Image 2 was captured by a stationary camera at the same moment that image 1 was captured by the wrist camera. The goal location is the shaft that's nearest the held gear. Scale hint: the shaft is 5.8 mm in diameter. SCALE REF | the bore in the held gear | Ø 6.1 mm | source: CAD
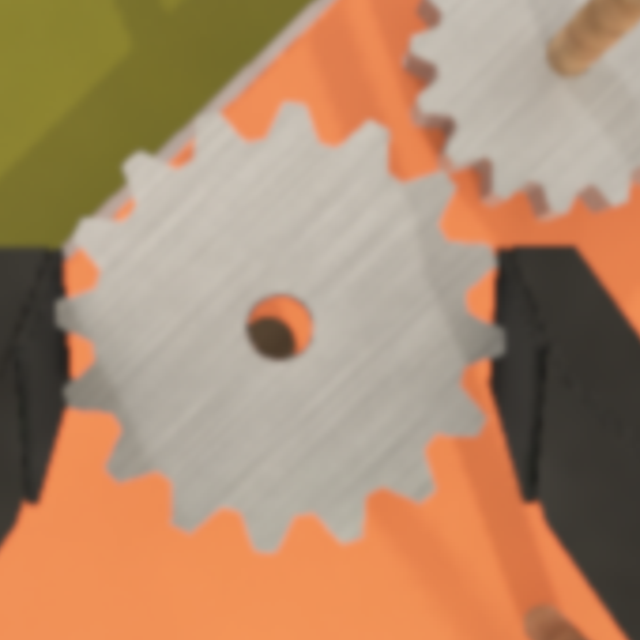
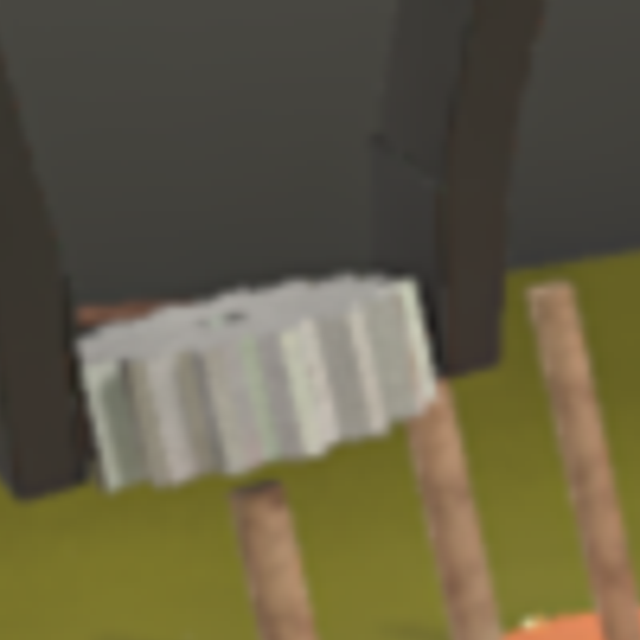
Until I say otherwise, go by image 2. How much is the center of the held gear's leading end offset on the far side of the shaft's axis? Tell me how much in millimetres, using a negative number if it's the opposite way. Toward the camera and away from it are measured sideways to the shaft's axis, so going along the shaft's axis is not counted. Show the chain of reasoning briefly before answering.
Leading end at (248, 435), shaft at (254, 487)
Gap along the axis ≈ 5.2 mm
Pushed straight on, it lands at (259, 483)
Its miss has a component of 3.2 px farther from the camera
Scale that way ≈ 1.74 px/mm
Offset = 3.2 / 1.74 = 1.8 mm
So: 1.8
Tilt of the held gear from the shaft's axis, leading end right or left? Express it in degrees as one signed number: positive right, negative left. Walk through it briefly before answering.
Leading end at (248, 435)
10 mm back along its center line: (228, 342)
If it were straight, that would be at (228, 342)
The difference has a component of 0.0 px right
At about 9.54 px/mm, that's 0.0 / 9.54 = 0.0 mm
Its tail end leans asin(0.0 / 10) = 0° that way
So: 0
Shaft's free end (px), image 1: (268, 344)
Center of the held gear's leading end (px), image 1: (279, 328)
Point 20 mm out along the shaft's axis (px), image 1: (266, 344)
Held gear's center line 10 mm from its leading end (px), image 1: (279, 327)
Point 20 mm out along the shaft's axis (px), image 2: (214, 301)
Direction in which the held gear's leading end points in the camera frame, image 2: [0.21, 0.98, 0.04]
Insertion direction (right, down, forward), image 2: [0.21, 0.98, 0.04]
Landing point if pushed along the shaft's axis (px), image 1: (279, 329)
